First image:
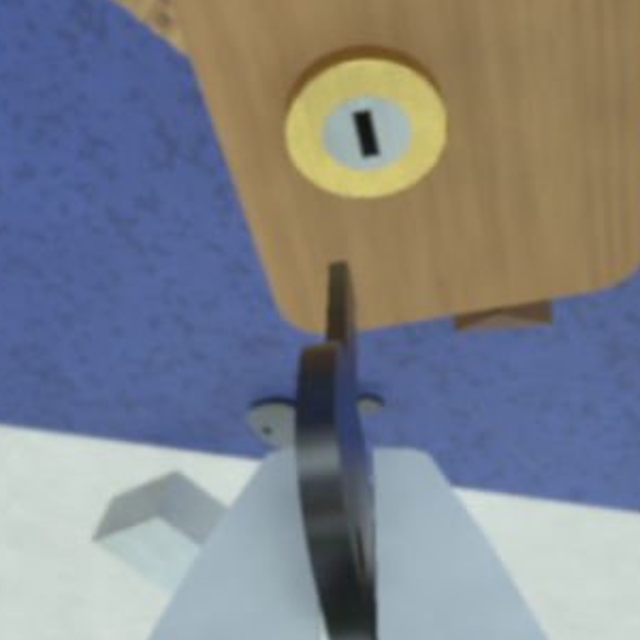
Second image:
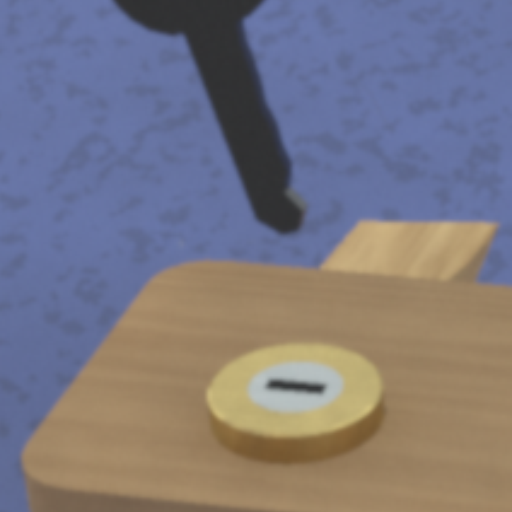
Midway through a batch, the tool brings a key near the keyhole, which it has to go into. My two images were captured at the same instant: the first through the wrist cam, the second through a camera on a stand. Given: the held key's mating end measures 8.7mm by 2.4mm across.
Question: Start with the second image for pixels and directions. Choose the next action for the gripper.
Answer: Tilt the key's back end 16° to the right and 7° toward the viewer, pivoting on its tip. Shift the key 1 mm to the left and 6 mm away from the viewer. Then push it straight in.
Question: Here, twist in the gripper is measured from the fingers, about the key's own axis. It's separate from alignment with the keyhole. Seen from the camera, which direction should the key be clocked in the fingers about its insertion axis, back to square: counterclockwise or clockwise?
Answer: clockwise
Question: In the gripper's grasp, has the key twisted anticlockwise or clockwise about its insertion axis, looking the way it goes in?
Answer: Anticlockwise
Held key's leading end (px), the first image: [343, 280]
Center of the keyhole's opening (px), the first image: [366, 134]
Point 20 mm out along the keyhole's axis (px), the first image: [373, 210]
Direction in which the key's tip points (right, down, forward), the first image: [0.00, -0.32, 0.95]
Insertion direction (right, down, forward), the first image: [-0.04, -0.59, 0.81]
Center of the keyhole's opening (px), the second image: [295, 386]
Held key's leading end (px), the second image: [292, 229]
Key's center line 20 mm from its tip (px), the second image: [244, 103]
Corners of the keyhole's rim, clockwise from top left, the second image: [269, 378], [327, 384], [322, 394], [263, 389]
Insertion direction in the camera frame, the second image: [-0.01, 0.87, 0.49]
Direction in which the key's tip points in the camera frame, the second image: [0.28, 0.87, 0.40]
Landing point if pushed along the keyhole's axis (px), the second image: [304, 407]
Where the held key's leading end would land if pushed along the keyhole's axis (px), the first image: [337, 154]
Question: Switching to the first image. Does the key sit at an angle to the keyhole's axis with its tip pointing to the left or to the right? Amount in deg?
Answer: 1° right
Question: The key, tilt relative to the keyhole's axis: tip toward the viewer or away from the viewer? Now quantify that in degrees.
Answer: 17° away
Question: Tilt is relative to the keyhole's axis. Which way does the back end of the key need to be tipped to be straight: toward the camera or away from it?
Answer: The back end needs to be tipped away from the camera.
